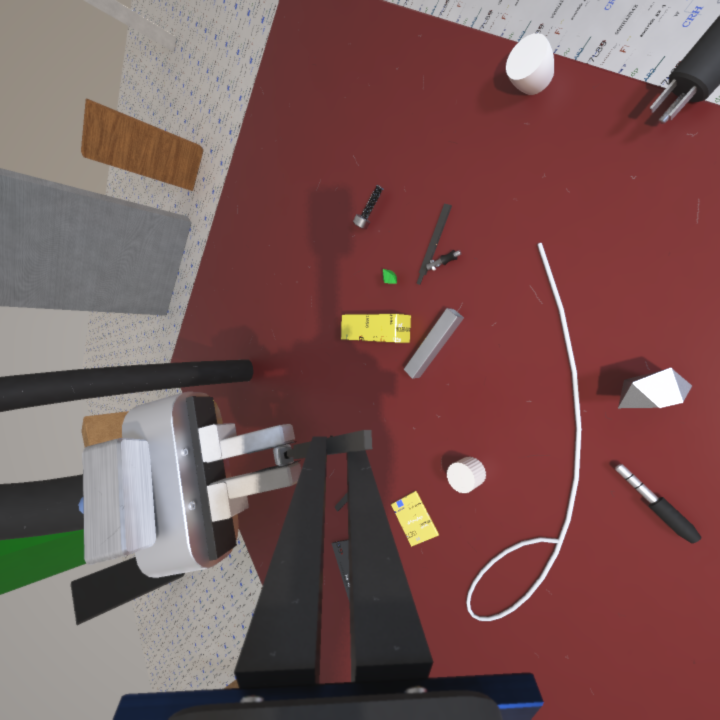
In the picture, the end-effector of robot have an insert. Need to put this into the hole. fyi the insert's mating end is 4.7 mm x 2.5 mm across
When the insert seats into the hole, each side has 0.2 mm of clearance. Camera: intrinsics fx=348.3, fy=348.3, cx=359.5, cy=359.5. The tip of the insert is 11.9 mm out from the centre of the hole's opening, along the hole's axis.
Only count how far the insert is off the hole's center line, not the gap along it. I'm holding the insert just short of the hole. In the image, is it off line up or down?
up
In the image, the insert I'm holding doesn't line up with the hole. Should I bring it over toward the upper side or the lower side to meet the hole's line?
lower
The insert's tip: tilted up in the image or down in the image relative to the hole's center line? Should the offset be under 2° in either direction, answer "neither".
down
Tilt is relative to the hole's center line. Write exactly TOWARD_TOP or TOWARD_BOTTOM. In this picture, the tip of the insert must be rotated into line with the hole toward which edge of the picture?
TOWARD_TOP
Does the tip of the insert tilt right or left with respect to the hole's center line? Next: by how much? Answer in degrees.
left, 15°
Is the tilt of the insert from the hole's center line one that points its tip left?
yes
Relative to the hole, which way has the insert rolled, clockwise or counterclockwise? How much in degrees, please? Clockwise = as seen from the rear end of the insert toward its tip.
Hard to tell from this view: somewhere between 38° clockwise and 7° clockwise. I'd look again from closer, or from another side.
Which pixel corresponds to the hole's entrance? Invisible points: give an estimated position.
[286, 455]
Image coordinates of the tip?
[288, 453]
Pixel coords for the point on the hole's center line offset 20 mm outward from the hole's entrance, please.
[290, 455]
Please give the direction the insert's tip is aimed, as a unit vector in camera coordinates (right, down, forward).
[-0.54, 0.28, 0.79]
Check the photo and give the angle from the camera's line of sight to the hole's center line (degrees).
6°
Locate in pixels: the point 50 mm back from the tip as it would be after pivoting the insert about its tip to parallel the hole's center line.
[301, 453]
